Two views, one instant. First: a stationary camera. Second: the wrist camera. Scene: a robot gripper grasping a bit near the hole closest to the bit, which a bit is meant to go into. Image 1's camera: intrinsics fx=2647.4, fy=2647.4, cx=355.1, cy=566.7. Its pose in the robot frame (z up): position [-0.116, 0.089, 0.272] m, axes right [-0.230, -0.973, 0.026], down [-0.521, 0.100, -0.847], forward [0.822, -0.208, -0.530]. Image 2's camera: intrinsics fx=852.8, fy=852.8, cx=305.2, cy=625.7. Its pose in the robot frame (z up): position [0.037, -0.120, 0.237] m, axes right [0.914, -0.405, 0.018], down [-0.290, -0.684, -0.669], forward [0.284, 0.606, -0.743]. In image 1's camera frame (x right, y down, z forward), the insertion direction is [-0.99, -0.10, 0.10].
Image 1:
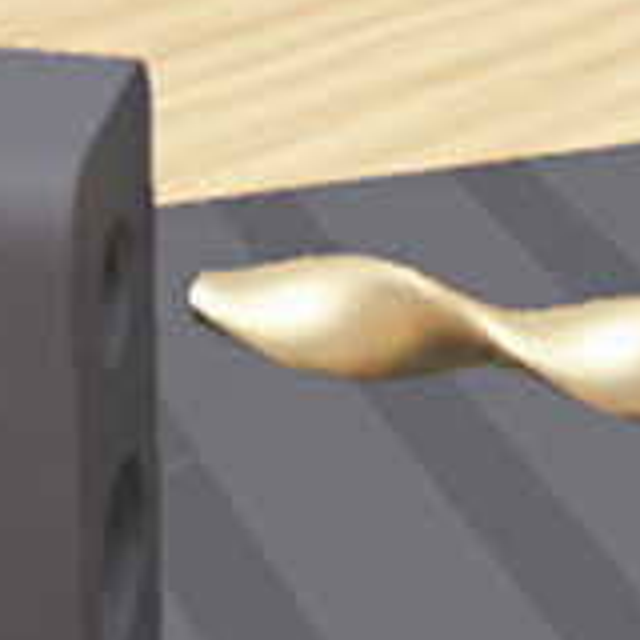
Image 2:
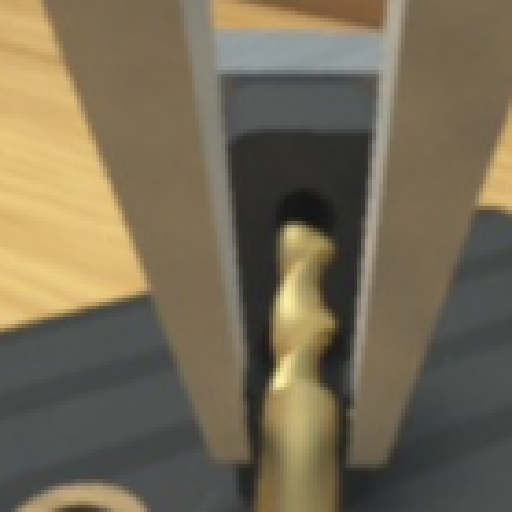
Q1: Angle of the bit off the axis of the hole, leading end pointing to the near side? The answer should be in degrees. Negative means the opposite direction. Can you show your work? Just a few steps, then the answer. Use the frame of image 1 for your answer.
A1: If it were straight, the bit would be seen about 80° from end-on
It's seen about 77° from end-on
Its back end leans 80 - 77 = 3° to the near side, so its leading end points to the far side
So: -3
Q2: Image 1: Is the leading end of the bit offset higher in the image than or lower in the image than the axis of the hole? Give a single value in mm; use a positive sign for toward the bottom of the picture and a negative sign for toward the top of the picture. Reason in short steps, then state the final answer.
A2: Leading end at (206, 298), hole at (116, 292)
Gap along the axis ≈ 8.9 mm
Pushed straight in, it lands at (116, 291)
Its miss has a component of 1.1 px toward the top of the picture
Scale that way ≈ 10.25 px/mm
Offset = 1.1 / 10.25 = 0.1 mm
So: -0.1
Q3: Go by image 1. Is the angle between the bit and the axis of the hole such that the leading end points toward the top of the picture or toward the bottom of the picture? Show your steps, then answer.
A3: Leading end at (206, 298)
30 mm back along its center line: (508, 340)
If it were straight, that would be at (511, 325)
The difference has a component of 15.3 px toward the bottom of the picture
At about 10.43 px/mm, that's 15.3 / 10.43 = 1.5 mm
Its back end leans asin(1.5 / 30) = 3° that way, so its leading end points toward the top of the picture
So: up
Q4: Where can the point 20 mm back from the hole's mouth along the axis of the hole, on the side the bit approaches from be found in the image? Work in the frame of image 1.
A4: (318, 309)
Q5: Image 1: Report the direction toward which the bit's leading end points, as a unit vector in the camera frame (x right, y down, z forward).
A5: [-0.98, -0.15, 0.15]
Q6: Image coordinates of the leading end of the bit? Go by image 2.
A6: (307, 242)
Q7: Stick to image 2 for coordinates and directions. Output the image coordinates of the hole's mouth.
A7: (304, 224)
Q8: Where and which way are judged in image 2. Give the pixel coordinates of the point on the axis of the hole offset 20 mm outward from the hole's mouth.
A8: (309, 266)
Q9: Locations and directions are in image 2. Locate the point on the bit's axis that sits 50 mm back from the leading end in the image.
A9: (302, 373)
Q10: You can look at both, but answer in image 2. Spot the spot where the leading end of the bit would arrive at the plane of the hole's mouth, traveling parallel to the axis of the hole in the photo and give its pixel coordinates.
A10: (305, 224)
